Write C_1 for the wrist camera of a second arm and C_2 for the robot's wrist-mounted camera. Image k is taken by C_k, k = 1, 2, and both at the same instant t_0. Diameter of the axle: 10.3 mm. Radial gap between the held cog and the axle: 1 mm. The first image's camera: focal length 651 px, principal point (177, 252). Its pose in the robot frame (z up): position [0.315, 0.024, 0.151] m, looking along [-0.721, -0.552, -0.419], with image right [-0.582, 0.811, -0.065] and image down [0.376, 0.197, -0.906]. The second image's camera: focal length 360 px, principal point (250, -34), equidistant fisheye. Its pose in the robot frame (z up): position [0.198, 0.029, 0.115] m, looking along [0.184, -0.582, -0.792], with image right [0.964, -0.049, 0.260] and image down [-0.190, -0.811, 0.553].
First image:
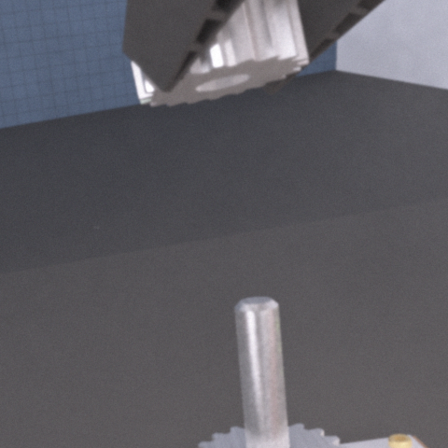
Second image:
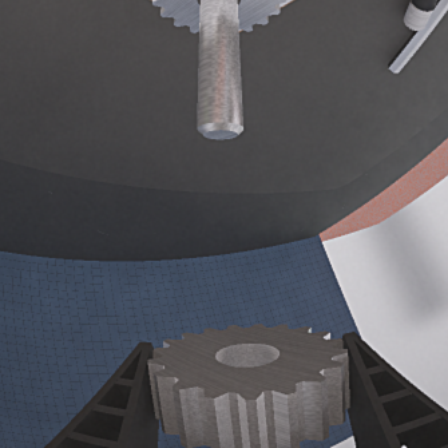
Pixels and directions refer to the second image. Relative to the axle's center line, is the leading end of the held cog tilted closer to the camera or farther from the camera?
Closer
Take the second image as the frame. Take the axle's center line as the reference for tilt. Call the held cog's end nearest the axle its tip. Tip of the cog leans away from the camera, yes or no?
No
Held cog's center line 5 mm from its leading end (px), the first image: (218, 60)
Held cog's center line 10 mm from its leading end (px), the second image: (250, 390)
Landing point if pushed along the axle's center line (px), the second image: (235, 136)
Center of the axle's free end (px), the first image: (255, 300)
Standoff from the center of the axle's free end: 50 mm
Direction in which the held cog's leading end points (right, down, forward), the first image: [0.21, 0.98, 0.06]
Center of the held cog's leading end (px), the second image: (247, 354)
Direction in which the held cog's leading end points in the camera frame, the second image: [-0.06, -0.82, 0.57]
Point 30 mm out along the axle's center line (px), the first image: (245, 173)
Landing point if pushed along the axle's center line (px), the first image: (242, 303)
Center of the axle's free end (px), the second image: (220, 135)
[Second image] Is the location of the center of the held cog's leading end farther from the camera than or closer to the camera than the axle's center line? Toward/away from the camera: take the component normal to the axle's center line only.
Farther
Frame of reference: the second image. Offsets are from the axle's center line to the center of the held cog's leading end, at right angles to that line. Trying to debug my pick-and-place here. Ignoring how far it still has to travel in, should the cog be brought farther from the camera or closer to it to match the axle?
Closer
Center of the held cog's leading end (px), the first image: (223, 83)
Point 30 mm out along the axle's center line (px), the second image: (225, 269)
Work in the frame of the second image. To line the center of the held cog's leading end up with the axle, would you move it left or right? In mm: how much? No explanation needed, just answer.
3 mm left
